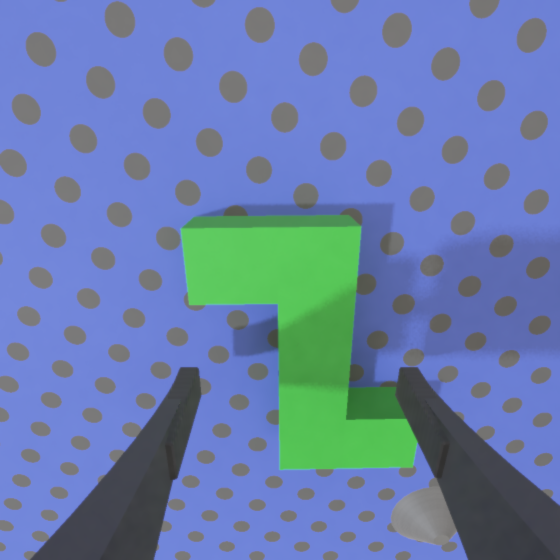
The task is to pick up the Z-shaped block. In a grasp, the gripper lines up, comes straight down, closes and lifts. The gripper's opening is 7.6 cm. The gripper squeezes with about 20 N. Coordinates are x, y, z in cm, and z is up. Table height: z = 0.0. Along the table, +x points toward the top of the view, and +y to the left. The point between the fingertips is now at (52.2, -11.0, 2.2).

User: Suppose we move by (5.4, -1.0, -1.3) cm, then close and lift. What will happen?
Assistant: A finger hits the Z-shaped block on the way in.
